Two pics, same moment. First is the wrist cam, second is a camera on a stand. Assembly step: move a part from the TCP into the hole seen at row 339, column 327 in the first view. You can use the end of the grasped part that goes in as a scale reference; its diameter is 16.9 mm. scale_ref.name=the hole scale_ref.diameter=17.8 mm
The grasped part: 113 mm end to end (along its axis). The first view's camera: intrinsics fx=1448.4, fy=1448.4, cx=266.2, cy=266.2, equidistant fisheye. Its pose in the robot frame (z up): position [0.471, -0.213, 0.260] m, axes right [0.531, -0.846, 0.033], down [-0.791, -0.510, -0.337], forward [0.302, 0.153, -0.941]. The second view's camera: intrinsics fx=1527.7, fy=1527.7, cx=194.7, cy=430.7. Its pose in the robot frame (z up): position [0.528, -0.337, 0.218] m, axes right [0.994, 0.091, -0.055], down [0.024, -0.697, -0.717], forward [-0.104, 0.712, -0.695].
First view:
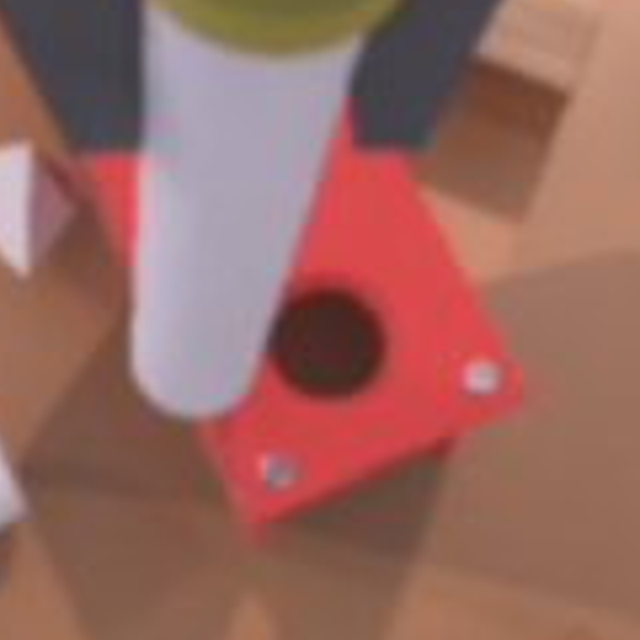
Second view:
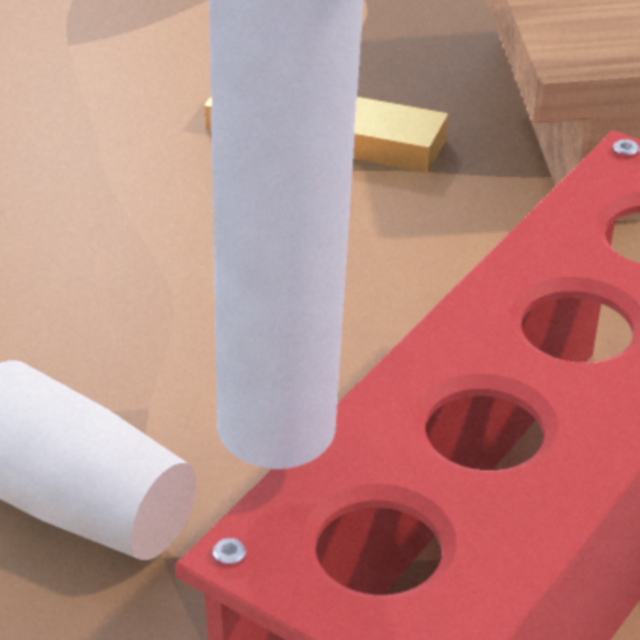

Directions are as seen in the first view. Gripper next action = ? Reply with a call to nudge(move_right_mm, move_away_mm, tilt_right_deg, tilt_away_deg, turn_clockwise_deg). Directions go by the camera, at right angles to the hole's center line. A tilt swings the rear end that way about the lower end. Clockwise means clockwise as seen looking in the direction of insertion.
nudge(18.7, 7.4, -4, -1, 0)

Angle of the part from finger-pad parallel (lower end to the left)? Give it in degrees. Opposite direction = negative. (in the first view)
5.0
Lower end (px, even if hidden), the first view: (193, 359)
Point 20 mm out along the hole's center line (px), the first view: (338, 296)
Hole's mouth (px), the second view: (378, 538)
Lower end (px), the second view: (276, 429)
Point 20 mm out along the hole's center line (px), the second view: (383, 436)
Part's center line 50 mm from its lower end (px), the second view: (282, 144)
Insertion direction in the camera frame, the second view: [0.05, 0.72, 0.69]
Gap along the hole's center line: 7.8 mm
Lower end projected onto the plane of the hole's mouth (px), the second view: (277, 467)
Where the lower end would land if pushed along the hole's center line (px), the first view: (194, 374)

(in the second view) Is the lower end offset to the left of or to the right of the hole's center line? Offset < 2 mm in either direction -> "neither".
Left

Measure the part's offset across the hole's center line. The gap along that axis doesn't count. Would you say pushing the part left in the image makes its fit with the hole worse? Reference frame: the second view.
Yes
